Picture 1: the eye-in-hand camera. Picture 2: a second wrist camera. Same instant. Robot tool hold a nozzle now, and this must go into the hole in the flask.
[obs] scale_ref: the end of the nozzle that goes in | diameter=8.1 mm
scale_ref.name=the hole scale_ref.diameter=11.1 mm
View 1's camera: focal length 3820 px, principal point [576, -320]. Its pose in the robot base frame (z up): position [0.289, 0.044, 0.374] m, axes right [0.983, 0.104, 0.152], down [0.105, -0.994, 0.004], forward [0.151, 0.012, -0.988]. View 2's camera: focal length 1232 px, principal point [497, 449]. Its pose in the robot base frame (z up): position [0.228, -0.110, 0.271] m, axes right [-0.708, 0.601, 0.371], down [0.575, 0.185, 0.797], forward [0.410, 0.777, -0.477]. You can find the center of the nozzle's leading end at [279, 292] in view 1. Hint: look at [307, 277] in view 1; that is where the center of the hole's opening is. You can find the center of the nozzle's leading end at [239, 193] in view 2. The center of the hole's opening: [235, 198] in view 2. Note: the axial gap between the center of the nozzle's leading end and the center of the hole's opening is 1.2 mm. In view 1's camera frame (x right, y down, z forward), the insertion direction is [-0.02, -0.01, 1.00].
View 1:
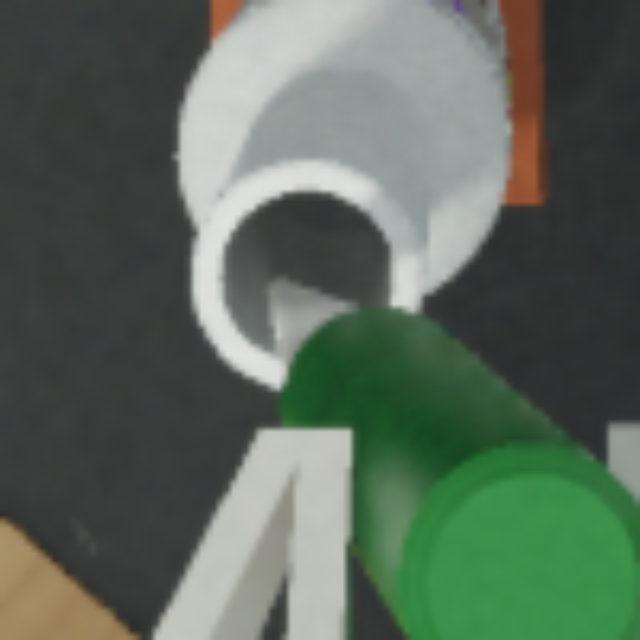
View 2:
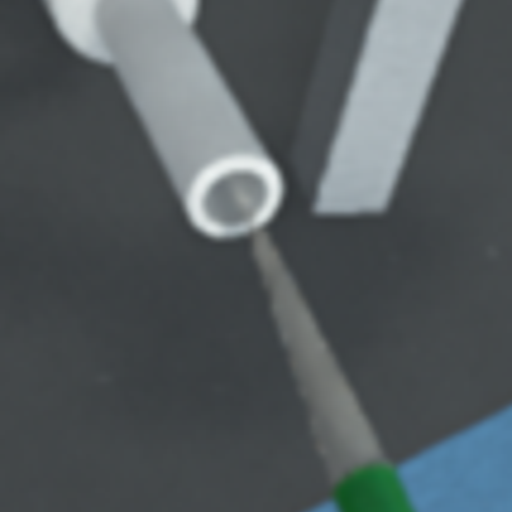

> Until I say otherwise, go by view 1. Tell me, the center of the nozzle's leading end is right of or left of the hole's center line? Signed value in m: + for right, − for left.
-0.002
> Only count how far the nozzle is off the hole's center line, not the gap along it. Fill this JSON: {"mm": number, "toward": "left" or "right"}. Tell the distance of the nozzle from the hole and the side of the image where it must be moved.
{"mm": 2, "toward": "right"}
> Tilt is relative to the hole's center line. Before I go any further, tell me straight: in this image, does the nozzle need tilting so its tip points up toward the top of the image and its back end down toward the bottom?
Yes
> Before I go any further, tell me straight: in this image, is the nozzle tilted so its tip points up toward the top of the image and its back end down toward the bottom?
No
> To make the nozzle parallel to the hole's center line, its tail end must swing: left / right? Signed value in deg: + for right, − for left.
-8
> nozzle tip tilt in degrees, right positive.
-8
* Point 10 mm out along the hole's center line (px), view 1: [299, 304]
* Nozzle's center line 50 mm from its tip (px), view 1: [368, 394]
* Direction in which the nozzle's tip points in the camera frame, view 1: [-0.16, 0.06, 0.98]
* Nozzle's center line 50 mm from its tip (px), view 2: [354, 460]
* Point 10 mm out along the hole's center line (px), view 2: [257, 238]
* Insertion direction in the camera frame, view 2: [-0.45, -0.71, 0.54]
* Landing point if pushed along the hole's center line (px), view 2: [237, 188]
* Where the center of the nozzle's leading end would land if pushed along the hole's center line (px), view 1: [280, 289]
